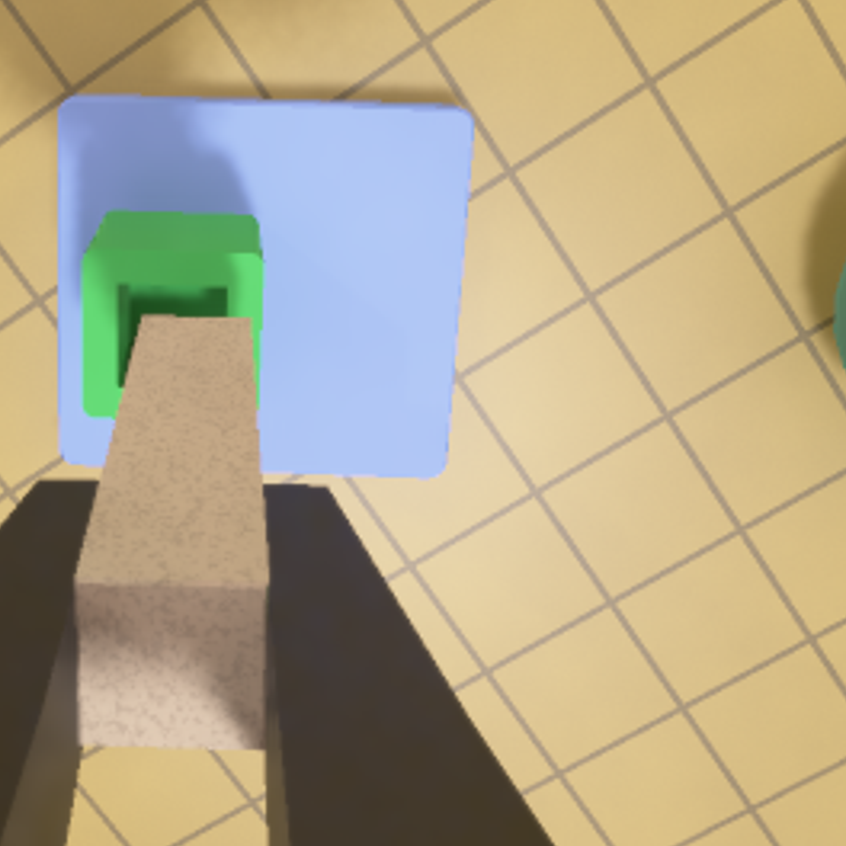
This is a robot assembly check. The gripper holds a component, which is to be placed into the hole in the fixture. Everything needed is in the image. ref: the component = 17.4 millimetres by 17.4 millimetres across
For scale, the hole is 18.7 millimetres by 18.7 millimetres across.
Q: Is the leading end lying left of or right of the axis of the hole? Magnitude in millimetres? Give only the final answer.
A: Right, 4.6 mm
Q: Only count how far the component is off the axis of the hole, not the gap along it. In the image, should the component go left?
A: Yes
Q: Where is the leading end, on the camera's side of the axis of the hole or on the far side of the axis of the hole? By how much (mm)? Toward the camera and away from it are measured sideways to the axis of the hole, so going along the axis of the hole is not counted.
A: Far side, 0.9 mm
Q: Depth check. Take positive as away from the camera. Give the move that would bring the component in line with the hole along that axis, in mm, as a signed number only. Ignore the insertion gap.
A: -0.9
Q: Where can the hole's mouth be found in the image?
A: (171, 337)
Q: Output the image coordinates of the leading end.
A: (196, 367)
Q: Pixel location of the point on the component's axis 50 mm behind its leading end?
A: (182, 532)
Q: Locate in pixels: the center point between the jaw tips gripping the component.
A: (182, 544)
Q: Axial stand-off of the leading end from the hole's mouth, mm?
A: 9.8 mm
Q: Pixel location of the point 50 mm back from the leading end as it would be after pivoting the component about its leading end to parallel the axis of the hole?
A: (182, 532)
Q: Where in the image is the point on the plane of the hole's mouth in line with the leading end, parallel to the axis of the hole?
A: (197, 345)
